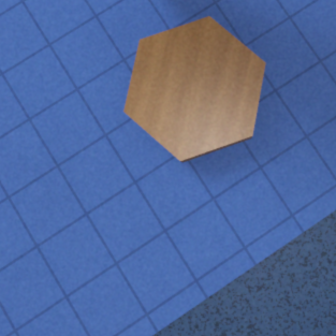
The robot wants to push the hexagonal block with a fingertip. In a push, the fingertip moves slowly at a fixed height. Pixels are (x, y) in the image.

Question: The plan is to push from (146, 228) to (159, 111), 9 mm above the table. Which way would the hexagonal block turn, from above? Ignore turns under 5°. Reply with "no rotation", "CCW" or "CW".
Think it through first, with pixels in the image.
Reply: In the image, it goes mostly up.
The center of mass is at (195, 89).
The push's line passes left of the center of mass.
Pushing up, left of the center of mass, turns it clockwise.
Answer: CW
